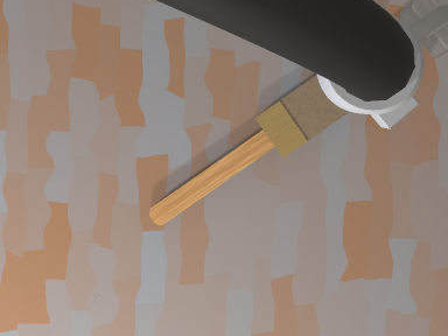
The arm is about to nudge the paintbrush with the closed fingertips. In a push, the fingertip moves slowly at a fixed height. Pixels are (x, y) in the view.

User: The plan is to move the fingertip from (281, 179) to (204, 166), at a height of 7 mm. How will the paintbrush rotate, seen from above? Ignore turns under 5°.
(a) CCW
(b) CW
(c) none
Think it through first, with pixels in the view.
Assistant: In the view, it goes mostly left.
The center of mass is at (262, 142).
The push's line passes below the center of mass.
Pushing left, below the center of mass, turns it clockwise.
Answer: b
